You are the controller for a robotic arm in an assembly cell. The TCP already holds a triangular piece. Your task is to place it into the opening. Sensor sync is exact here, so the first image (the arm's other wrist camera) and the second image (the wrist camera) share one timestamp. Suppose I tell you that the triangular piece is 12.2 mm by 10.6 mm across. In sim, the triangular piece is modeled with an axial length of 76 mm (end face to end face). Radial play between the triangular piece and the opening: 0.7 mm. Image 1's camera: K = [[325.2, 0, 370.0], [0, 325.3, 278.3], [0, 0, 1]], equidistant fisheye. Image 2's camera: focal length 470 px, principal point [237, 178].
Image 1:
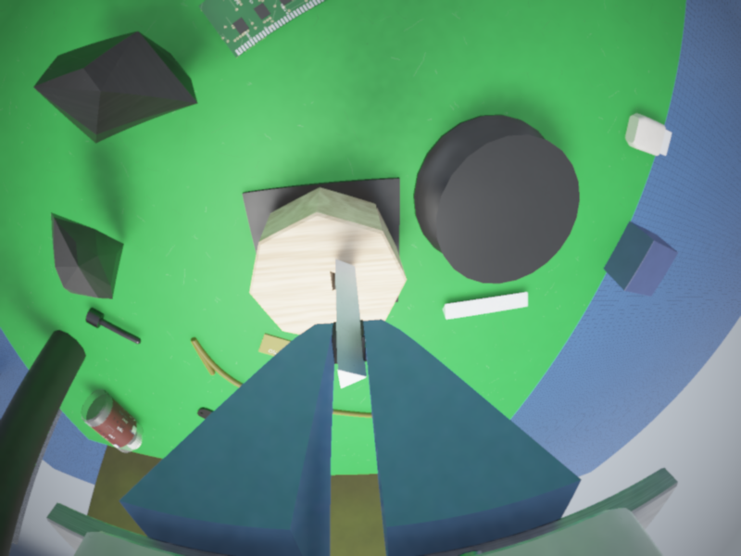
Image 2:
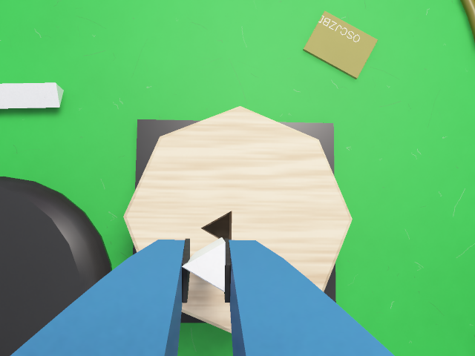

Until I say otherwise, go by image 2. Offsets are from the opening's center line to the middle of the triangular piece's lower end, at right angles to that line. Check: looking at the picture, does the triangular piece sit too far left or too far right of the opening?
Too far left
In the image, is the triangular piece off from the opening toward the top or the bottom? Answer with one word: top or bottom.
bottom
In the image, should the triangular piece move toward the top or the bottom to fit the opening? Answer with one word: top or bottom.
top
